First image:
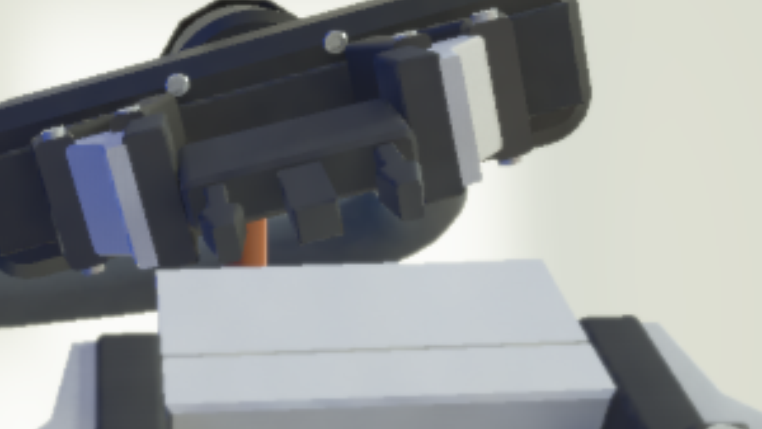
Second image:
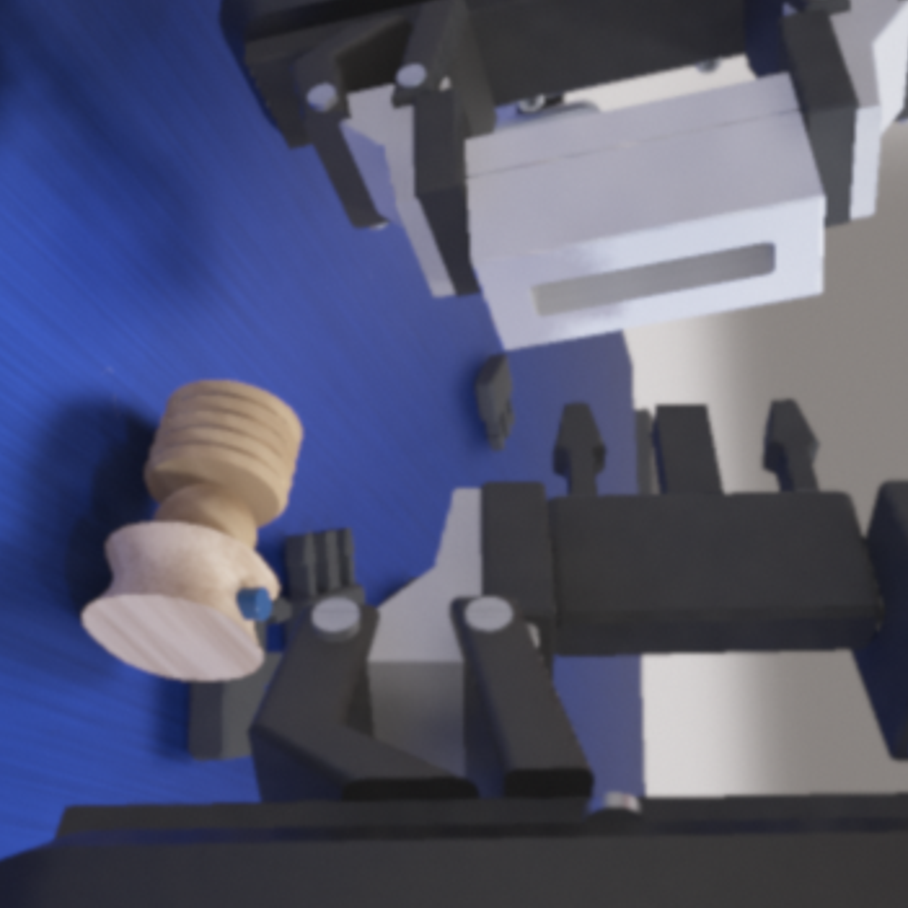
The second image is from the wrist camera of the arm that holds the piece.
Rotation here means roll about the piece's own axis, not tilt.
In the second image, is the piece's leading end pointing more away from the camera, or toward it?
away
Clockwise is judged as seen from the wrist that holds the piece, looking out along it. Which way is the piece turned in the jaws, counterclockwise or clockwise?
counterclockwise
